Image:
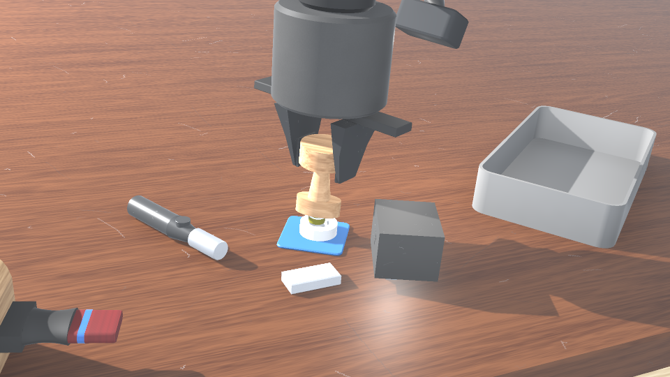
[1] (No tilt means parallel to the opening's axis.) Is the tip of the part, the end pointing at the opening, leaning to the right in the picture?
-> No

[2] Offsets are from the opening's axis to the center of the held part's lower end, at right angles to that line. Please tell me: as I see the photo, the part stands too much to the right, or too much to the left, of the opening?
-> Too much to the left
